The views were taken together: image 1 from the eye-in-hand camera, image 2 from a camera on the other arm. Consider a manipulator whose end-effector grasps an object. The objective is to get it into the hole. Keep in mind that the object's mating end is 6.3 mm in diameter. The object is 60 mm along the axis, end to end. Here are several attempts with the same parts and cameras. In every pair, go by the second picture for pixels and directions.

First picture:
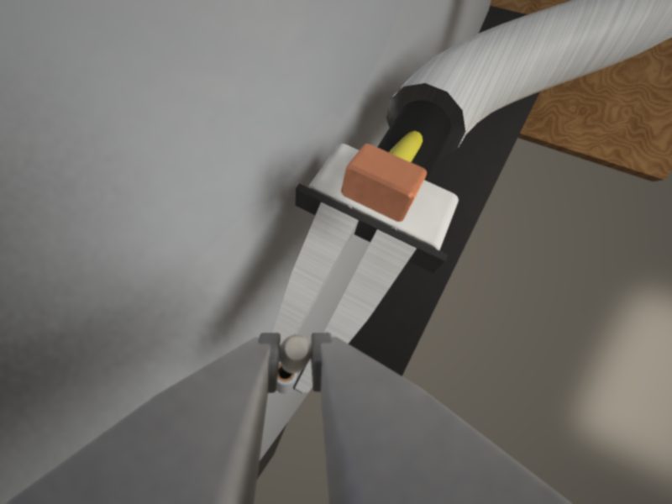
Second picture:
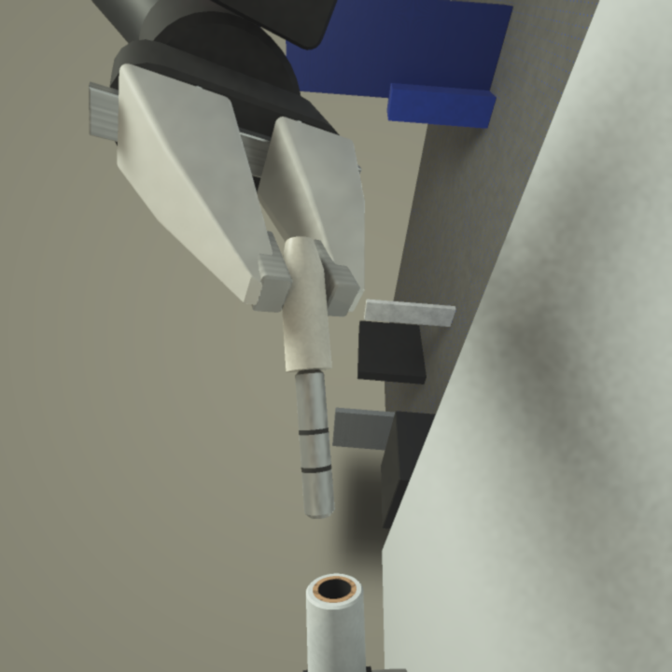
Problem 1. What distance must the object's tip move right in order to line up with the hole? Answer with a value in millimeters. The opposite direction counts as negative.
2.6

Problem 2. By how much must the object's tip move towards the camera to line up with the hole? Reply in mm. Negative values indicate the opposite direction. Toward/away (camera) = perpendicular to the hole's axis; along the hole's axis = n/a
-1.2

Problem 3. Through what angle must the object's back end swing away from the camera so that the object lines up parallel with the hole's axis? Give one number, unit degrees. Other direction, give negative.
-6

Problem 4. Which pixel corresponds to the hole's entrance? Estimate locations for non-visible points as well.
[334, 588]

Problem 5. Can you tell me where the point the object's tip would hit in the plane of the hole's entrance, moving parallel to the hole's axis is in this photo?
[322, 593]

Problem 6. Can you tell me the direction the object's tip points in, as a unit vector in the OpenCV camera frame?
[0.09, 0.98, -0.16]

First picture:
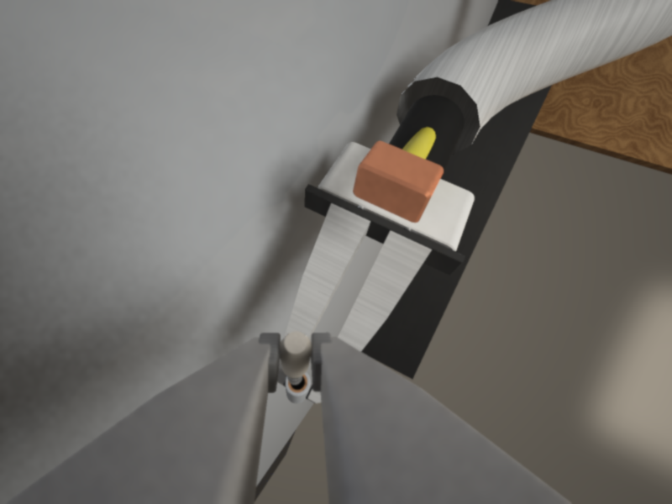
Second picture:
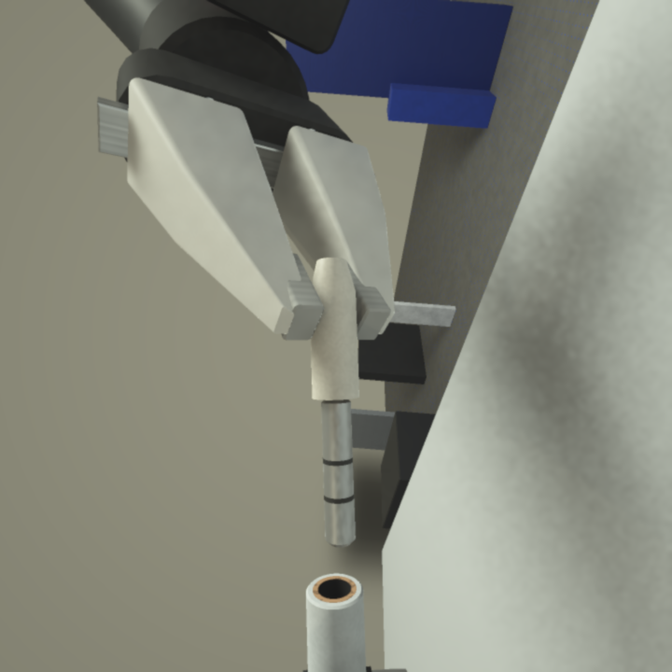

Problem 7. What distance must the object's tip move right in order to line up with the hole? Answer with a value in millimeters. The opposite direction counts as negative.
-1.5

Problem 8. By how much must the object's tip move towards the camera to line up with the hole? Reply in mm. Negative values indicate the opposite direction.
0.2

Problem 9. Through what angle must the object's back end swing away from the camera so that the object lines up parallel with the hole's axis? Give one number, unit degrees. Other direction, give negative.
0

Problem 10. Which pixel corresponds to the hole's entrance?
[334, 588]

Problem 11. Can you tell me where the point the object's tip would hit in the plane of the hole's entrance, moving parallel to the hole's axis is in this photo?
[341, 588]

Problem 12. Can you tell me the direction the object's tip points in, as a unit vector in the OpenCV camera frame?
[0.03, 1.00, -0.07]
